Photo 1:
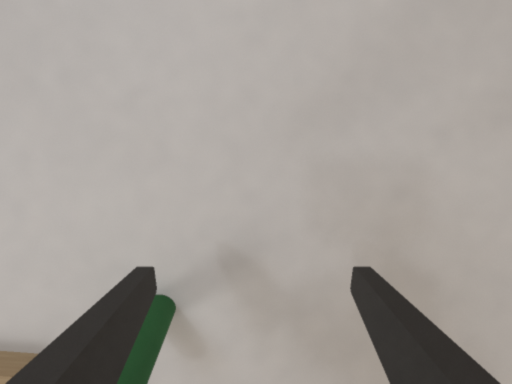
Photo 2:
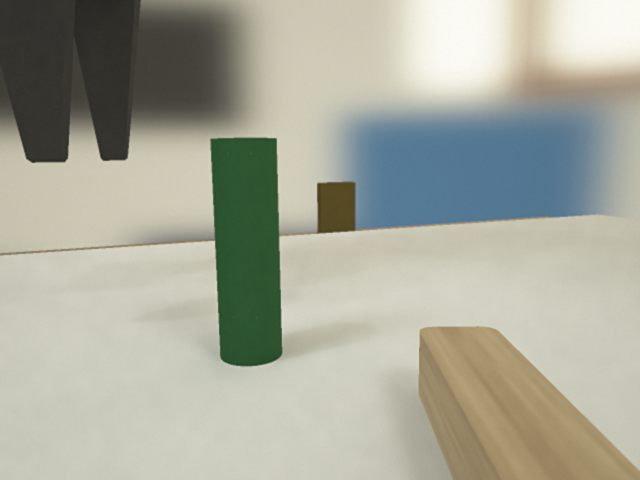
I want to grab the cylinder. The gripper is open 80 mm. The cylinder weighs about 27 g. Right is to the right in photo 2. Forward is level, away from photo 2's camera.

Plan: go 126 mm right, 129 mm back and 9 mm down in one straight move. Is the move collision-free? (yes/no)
no
